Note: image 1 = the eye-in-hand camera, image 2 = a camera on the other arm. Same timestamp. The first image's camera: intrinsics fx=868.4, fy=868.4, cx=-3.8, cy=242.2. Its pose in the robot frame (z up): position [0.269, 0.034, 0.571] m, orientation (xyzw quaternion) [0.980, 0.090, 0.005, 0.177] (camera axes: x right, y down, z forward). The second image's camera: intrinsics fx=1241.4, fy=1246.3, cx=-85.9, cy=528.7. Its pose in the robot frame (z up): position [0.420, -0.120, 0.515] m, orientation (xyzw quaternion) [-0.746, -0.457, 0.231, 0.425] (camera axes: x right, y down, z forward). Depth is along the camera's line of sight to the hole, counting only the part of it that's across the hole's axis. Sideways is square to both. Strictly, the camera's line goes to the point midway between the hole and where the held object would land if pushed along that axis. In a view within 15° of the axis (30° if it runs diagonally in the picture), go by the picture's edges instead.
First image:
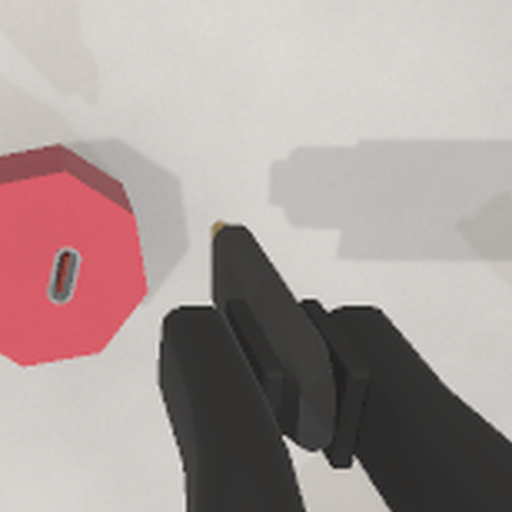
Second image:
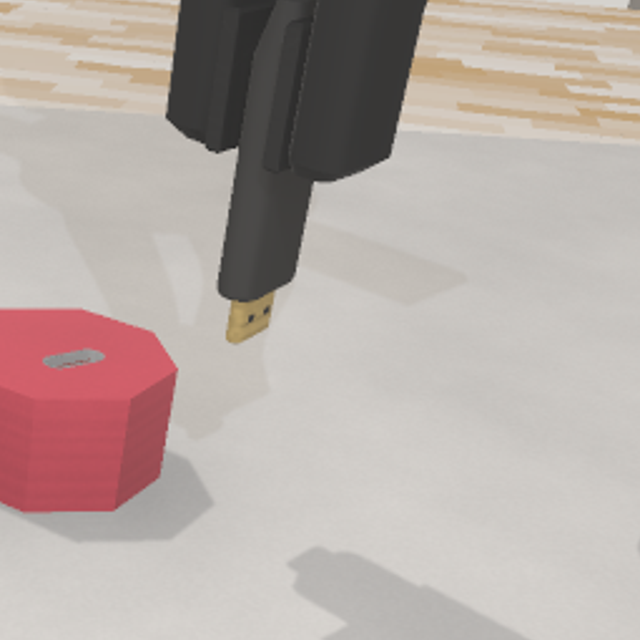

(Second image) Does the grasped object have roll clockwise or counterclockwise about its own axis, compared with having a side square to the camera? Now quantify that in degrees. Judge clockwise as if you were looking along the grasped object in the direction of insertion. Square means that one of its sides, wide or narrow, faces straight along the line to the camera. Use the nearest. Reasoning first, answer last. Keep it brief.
Across its tip, its midline runs from [238, 330] to [254, 336]
Square to the camera, that would run from [237, 332] to [256, 334]
So it's rolled about 29° clockwise
Answer: 29 degrees clockwise

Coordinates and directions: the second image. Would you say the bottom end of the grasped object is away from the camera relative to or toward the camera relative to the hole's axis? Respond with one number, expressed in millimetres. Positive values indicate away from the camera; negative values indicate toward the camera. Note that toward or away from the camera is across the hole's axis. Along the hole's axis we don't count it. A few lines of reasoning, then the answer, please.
The second image: tip at [246, 333], hole at [73, 358]
The first image: tip at [219, 246], hole at [63, 276]
Let g be the gap along the axis, d the offset away from the second image's camera, and s the offset to the right in the second image
s ≈ 23.1 mm
In the second image it looks 5.7 mm out along the axis: 0.91 g + 0.4 d - 0.03 s = 5.7
In the first image it looks -1.5 mm out along the axis: 0.39 g - 0.8 d - 0.46 s = -1.5
Solving: g = 9.9 mm, d = -6.6 mm
Answer: -6.6

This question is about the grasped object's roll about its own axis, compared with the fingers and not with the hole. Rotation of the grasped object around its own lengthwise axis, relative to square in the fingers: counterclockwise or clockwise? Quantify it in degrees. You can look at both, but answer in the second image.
5 degrees counterclockwise

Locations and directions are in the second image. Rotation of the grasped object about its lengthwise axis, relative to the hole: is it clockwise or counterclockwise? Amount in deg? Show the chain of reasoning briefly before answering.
Across its tip, its midline runs from [238, 330] to [254, 336]
Matched to the hole, that would run from [240, 329] to [253, 337]
So it's rolled about 16° counterclockwise
Answer: 16 degrees counterclockwise

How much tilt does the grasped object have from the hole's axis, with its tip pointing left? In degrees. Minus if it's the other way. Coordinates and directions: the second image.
-1

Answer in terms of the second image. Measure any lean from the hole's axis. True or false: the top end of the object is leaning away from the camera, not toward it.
False

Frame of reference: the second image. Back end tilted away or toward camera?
toward

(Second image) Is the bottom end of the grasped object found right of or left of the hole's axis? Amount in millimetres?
23.1 mm right
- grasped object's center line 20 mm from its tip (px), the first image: [256, 310]
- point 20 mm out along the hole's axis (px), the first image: [70, 330]
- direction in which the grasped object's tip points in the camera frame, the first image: [0.00, -0.41, 0.91]
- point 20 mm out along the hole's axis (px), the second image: [90, 224]
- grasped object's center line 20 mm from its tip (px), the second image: [272, 188]
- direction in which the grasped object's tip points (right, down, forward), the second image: [-0.01, 0.81, 0.58]
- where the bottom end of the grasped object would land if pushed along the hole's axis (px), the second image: [233, 400]
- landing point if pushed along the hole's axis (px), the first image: [205, 224]

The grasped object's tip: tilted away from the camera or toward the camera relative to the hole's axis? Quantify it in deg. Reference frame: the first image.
4 degrees toward

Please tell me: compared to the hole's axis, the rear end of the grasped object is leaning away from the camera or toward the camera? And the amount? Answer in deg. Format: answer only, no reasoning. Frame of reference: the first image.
4 degrees away
